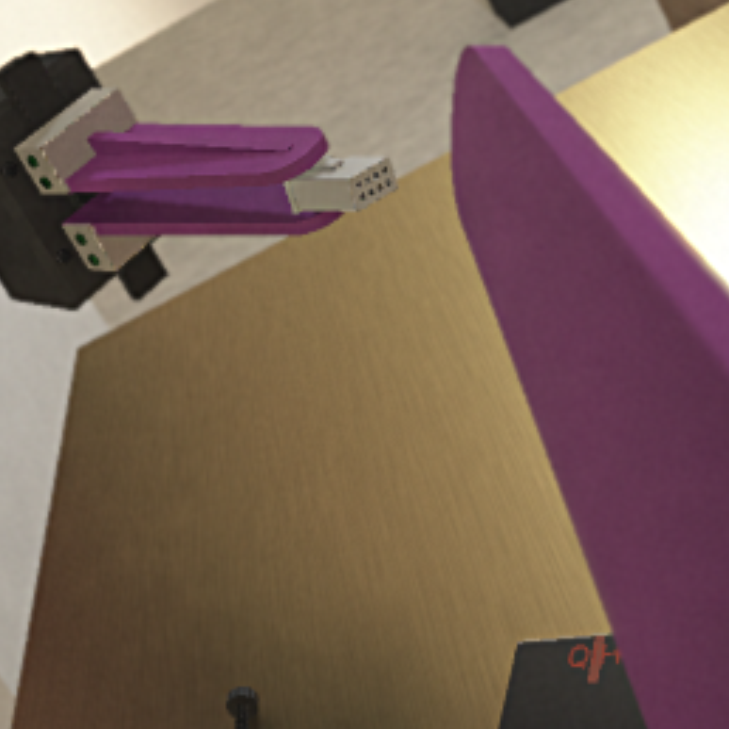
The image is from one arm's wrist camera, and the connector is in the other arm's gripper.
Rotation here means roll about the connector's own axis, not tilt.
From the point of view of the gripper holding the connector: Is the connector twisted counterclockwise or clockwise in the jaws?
counterclockwise
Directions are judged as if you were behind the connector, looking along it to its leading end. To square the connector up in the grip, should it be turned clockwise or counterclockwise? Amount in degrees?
13° clockwise
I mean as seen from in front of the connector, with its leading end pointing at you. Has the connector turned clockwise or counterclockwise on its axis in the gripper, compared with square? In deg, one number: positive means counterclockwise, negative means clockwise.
-13
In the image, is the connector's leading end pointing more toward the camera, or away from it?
toward
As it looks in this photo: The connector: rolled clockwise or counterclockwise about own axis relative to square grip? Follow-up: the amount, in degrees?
13° clockwise
